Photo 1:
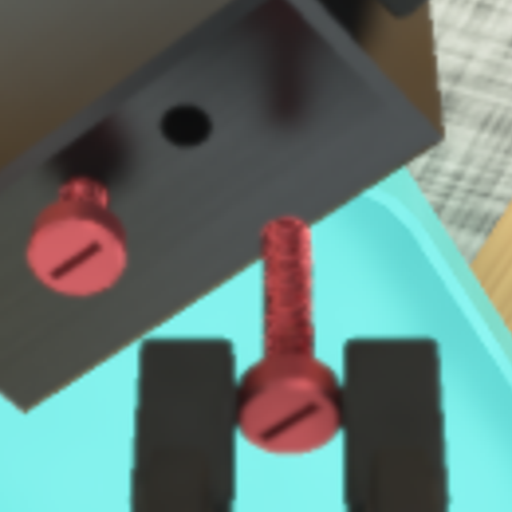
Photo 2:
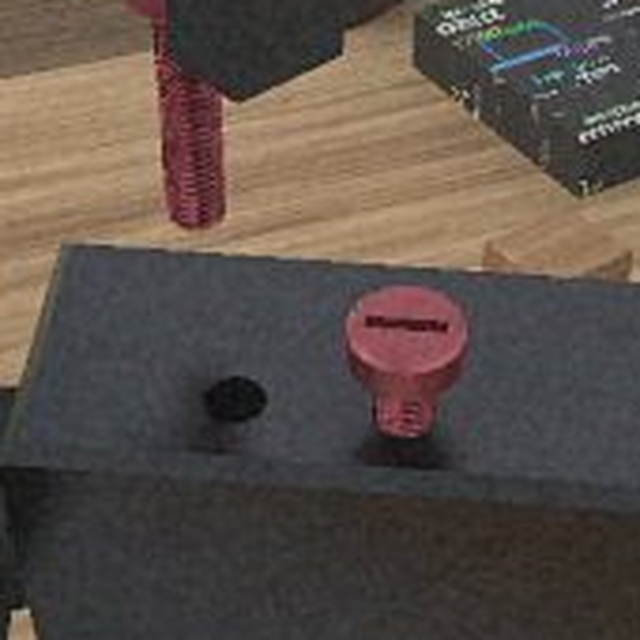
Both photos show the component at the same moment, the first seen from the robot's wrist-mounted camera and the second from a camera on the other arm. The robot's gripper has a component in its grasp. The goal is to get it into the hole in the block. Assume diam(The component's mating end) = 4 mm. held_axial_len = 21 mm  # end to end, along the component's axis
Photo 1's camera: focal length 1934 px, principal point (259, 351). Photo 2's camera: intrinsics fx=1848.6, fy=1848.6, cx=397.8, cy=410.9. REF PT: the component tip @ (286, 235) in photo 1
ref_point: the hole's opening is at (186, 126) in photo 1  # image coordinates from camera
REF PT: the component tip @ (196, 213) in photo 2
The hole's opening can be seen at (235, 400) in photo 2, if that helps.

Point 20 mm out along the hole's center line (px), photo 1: (175, 283)
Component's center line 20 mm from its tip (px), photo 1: (289, 416)
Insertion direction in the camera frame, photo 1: [0.01, -0.65, 0.76]
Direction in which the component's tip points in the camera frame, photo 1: [0.00, -0.68, 0.73]
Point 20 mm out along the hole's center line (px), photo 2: (217, 170)
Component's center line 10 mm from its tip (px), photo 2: (189, 89)
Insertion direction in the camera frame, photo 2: [-0.02, 0.66, 0.75]
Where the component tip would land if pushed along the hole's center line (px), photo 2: (204, 304)
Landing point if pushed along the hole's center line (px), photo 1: (286, 171)
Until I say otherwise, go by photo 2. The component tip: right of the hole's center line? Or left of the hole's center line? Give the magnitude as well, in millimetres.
Left, 1.5 mm
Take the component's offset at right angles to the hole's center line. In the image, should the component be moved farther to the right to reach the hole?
Yes
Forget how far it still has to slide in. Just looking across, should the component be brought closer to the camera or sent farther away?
closer
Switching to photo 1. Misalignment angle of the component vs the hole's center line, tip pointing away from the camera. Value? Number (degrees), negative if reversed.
-2
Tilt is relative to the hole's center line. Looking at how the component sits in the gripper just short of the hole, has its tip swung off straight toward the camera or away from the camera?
Its tip has swung 2° toward the camera.
